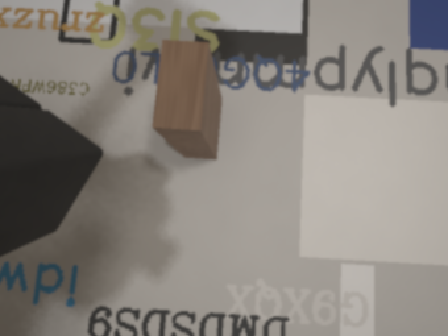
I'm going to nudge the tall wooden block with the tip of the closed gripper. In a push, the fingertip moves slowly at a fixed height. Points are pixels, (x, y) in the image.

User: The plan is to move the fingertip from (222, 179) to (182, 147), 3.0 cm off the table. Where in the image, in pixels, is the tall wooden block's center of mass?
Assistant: (194, 110)

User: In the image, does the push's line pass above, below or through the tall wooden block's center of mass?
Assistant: Below it

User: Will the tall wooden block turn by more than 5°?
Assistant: Yes.
